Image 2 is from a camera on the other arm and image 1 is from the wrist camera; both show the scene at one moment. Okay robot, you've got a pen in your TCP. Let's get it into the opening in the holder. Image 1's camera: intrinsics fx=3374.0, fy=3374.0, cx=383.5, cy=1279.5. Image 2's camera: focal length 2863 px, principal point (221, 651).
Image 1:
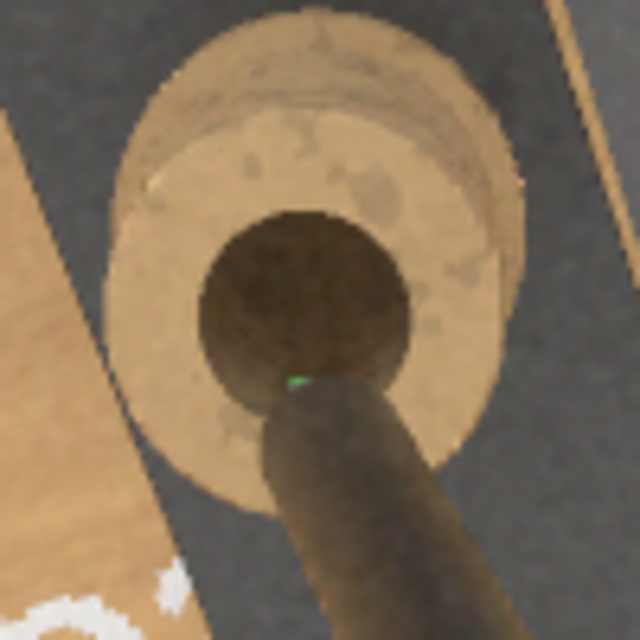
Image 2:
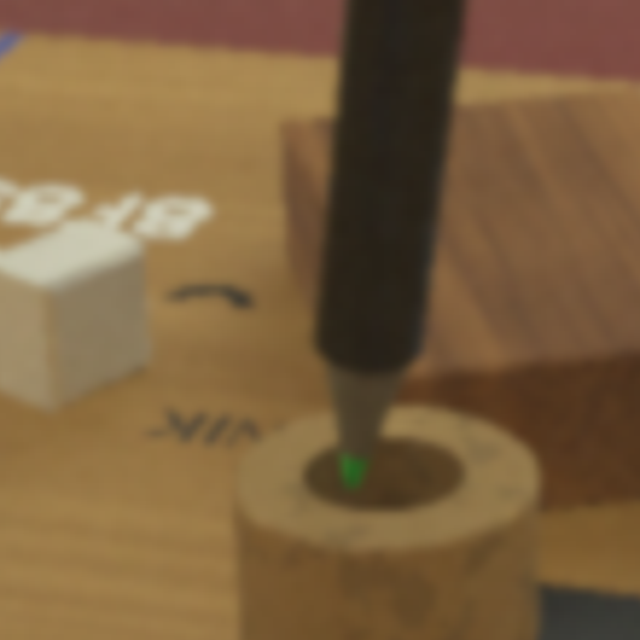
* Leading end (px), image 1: (298, 384)
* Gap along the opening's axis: 0.0006 m
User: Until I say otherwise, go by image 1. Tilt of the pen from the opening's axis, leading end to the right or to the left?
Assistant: Left
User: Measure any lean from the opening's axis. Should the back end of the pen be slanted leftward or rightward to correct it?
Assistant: It should be slanted leftward.
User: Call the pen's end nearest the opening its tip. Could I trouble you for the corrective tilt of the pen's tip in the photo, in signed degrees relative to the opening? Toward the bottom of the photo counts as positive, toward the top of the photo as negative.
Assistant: +3°
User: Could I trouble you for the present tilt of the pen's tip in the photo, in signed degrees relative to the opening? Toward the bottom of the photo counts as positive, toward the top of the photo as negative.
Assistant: -3°
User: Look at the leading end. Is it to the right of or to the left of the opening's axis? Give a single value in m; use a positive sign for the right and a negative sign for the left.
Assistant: -0.0004
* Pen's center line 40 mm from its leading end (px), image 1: (398, 575)
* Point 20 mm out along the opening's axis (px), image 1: (293, 390)
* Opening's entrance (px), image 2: (384, 473)
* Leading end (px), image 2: (352, 484)
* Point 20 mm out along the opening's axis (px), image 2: (379, 264)
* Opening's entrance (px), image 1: (304, 321)
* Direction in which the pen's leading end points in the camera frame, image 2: [-0.06, 0.76, 0.64]
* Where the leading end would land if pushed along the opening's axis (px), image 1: (299, 382)
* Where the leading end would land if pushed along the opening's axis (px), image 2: (352, 490)
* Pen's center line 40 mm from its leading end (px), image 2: (397, 76)
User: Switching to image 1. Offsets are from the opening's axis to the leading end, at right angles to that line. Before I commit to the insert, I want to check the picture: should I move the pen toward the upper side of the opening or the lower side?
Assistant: Move it toward the upper side in the picture.
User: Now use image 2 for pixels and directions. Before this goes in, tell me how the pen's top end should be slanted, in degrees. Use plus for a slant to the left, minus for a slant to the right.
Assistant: +6°
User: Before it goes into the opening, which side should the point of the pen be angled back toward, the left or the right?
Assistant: It should be angled back toward the right.
